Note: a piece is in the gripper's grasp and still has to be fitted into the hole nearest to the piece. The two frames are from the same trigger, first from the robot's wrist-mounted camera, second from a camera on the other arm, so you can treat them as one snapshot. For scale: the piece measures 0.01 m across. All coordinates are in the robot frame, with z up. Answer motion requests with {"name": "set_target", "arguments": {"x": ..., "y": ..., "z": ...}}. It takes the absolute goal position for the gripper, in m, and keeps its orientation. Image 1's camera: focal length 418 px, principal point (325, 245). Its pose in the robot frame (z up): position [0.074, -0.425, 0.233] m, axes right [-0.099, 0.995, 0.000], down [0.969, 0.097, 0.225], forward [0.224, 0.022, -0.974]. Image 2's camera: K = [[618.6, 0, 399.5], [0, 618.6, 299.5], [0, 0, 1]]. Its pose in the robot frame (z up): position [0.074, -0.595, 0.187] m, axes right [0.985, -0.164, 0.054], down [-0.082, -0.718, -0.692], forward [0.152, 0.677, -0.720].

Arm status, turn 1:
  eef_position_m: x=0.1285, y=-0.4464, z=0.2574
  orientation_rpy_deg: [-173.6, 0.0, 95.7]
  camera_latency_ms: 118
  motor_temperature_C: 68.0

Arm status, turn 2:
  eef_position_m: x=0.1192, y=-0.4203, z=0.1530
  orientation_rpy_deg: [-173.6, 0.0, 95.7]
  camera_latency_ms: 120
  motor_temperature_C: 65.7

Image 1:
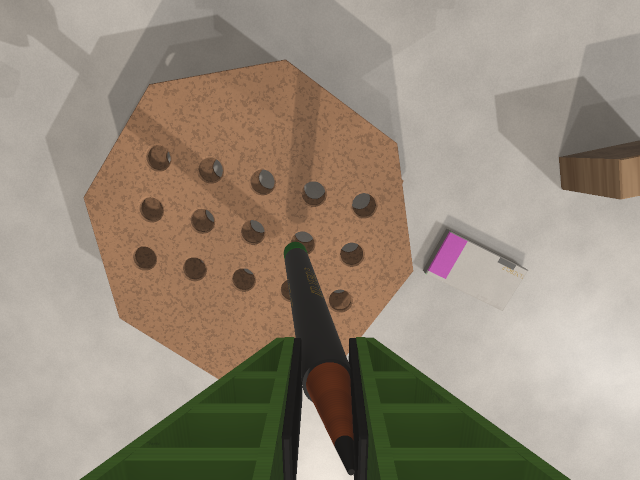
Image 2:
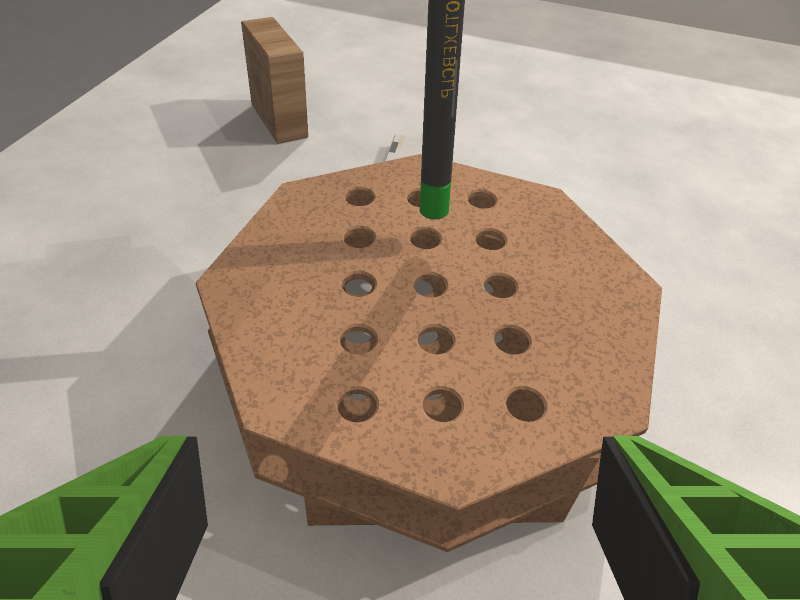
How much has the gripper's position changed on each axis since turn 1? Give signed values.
x=-0.0093, y=0.0261, z=-0.1044
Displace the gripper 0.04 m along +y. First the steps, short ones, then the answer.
Now at x=0.1192, y=-0.4203, z=0.1530
Move by x=0.0000, y=0.0400, z=0.0000
x: 0.1192 + 0.0000 = 0.1192
y: -0.4203 + 0.0400 = -0.3803
z: 0.1530 + 0.0000 = 0.1530
=> {"name": "set_target", "arguments": {"x": 0.1192, "y": -0.3803, "z": 0.1530}}
